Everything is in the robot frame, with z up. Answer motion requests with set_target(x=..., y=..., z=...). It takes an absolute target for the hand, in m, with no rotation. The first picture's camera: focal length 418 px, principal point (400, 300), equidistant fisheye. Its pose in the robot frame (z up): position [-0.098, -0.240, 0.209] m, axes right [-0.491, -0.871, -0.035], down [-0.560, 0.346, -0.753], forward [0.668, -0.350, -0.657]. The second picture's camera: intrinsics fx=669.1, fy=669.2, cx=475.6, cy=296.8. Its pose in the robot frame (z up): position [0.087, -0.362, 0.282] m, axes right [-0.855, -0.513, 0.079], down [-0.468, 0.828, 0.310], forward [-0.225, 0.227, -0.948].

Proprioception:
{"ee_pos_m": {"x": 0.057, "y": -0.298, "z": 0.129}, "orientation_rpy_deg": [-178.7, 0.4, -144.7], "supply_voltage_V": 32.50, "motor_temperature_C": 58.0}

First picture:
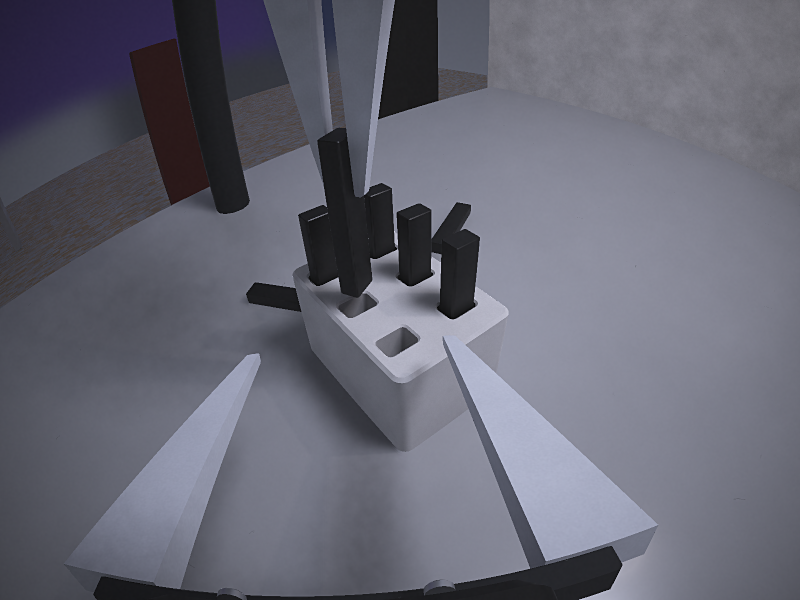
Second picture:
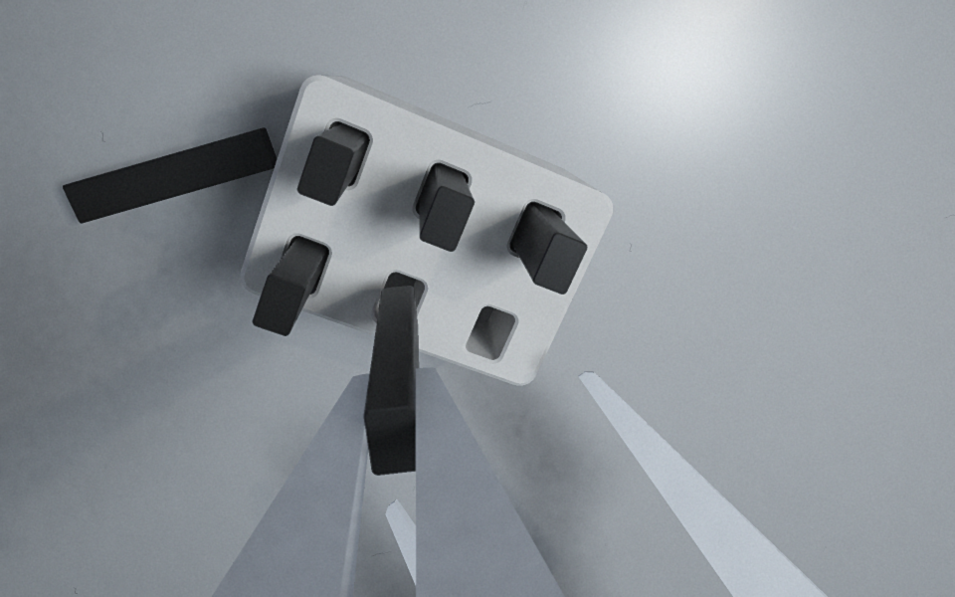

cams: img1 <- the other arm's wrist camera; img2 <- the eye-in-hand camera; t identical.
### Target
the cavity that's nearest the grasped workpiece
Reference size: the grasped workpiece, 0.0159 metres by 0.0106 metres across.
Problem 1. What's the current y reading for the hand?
-0.298
